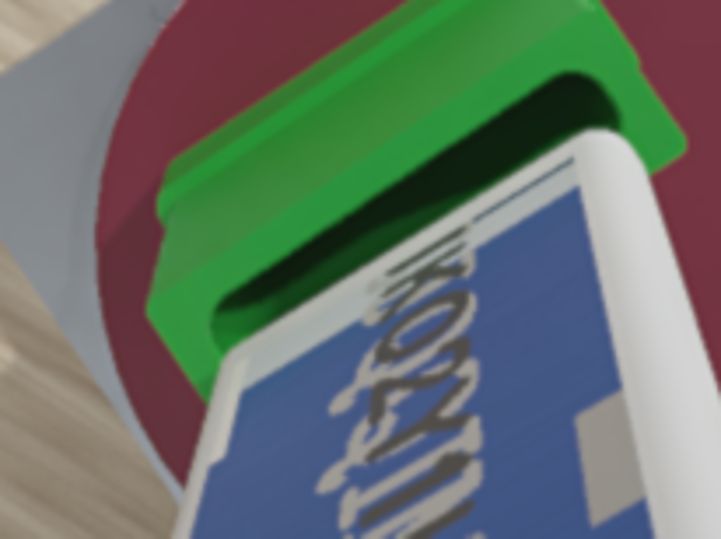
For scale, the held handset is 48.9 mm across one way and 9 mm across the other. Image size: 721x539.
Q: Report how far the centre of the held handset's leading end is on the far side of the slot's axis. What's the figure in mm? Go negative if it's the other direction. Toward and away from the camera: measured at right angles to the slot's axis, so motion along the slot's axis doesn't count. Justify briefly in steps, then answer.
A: Tip at (428, 278), slot at (413, 227)
Gap along the axis ≈ 8.0 mm
Pushed straight in, it lands at (422, 249)
Its miss has a component of 23.3 px further from the camera
Scale that way ≈ 9.49 px/mm
Offset = 23.3 / 9.49 = 2.5 mm
Answer: 2.5
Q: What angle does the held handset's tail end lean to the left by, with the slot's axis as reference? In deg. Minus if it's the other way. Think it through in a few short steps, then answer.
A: Tip at (428, 278)
30 mm back along its center line: (424, 439)
If it were straight, that would be at (456, 415)
The difference has a component of 36.9 px to the left
At about 12.23 px/mm, that's 36.9 / 12.23 = 3.0 mm
Its tail end leans asin(3.0 / 30) = 6° that way, so its tip points to the right
Answer: 6
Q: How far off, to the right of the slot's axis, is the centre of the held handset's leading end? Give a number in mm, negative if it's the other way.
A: 0.5
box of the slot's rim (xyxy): [214, 76, 616, 377]
